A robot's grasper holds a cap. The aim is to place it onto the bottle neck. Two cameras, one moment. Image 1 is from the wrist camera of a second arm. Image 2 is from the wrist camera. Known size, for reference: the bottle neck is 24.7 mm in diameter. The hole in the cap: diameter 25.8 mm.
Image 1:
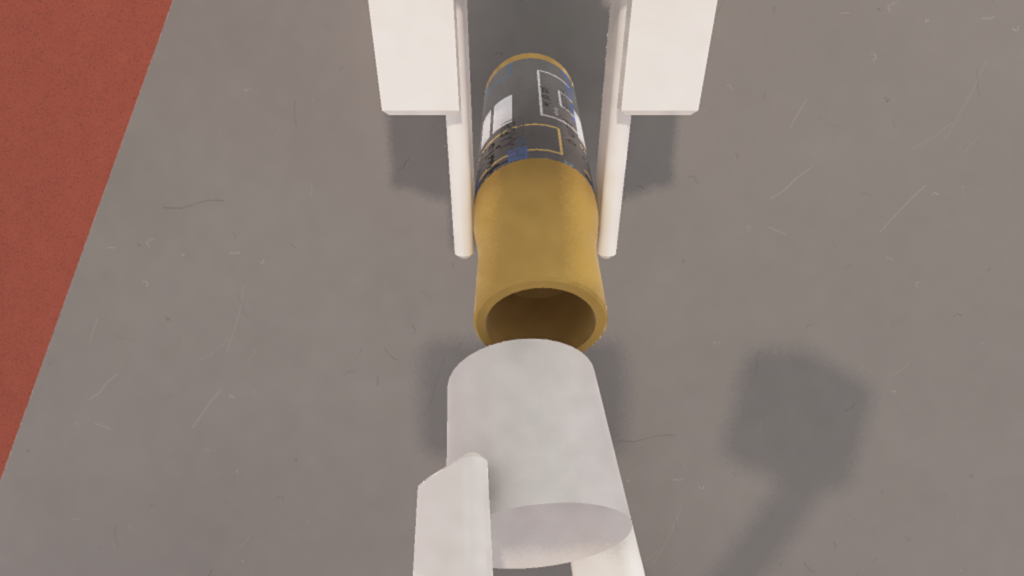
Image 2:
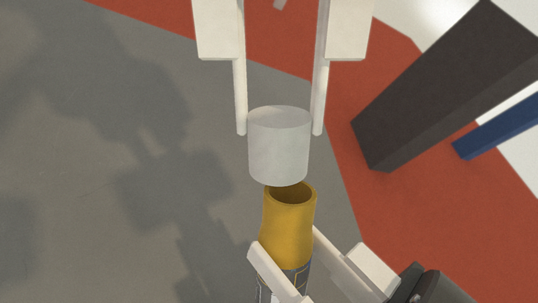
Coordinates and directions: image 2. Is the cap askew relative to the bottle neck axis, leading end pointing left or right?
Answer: Right
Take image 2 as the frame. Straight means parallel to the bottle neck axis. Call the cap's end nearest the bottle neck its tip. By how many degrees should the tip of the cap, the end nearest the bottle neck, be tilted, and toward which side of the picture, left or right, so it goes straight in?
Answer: 2° to the left
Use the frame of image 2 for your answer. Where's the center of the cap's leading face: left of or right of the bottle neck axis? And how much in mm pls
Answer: 7 mm left
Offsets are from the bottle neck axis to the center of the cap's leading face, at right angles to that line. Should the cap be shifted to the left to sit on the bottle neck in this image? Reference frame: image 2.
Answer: No
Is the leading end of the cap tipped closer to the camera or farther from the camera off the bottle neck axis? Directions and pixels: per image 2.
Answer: Farther
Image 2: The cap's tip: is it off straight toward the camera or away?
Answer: Away, by 5°.
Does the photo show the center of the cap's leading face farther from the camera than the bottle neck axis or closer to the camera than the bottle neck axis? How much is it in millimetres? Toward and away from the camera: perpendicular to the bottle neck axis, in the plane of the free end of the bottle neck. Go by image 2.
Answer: 10 mm farther
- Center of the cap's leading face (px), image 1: [521, 384]
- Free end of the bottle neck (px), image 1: [540, 325]
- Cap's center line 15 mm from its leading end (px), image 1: [530, 457]
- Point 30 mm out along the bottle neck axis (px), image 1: [548, 491]
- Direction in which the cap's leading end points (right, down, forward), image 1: [-0.09, -0.70, 0.71]
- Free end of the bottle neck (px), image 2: [290, 190]
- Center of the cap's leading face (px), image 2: [278, 169]
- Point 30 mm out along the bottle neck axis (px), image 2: [296, 129]
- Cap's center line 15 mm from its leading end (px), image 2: [278, 142]
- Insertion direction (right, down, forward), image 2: [-0.05, 0.91, 0.41]
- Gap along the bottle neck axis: 5 mm
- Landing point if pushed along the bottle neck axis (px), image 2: [277, 178]
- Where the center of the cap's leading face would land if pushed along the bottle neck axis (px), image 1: [521, 362]
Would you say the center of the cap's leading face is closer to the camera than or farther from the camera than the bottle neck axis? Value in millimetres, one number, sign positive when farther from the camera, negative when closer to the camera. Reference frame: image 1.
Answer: 12
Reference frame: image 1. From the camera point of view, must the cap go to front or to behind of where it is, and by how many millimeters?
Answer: To front, 12 mm
